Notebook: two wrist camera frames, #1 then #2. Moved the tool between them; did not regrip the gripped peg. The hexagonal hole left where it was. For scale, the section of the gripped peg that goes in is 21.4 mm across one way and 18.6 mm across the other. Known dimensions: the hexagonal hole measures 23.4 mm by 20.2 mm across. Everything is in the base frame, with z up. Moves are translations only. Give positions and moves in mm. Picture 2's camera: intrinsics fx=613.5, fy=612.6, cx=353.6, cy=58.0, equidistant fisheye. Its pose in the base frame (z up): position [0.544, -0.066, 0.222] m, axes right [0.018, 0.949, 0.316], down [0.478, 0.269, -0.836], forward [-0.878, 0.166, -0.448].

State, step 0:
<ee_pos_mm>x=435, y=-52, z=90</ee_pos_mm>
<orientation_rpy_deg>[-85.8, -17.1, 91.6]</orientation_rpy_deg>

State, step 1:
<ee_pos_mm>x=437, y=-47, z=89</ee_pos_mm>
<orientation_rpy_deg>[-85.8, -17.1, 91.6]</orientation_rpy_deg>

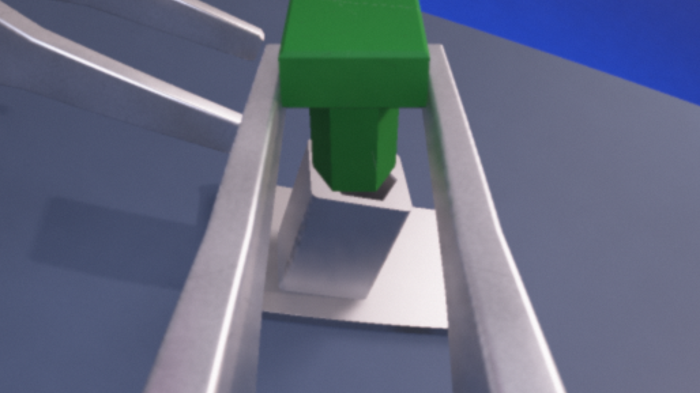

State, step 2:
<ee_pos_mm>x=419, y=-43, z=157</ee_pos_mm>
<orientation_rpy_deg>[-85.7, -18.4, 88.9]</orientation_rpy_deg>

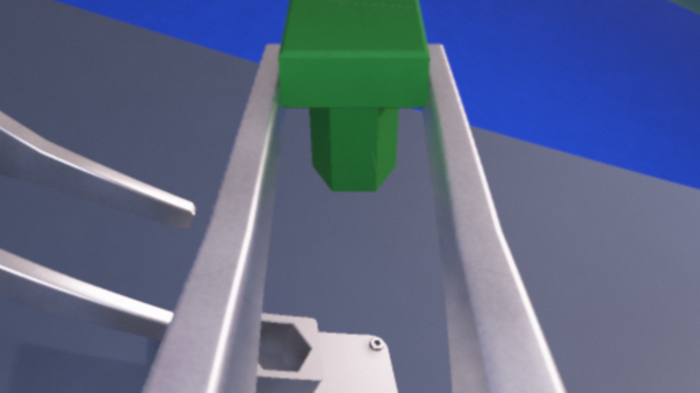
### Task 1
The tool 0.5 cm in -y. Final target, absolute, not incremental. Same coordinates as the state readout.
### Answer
x=419, y=-48, z=157
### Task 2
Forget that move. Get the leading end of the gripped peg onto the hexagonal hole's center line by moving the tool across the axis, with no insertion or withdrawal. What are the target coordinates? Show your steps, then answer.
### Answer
Now at x=419, y=-43, z=157
Move by x=1, y=0, z=0
x: 419 + 1 = 420
y: -43 + 0 = -43
z: 157 + 0 = 157
So: x=420, y=-43, z=157
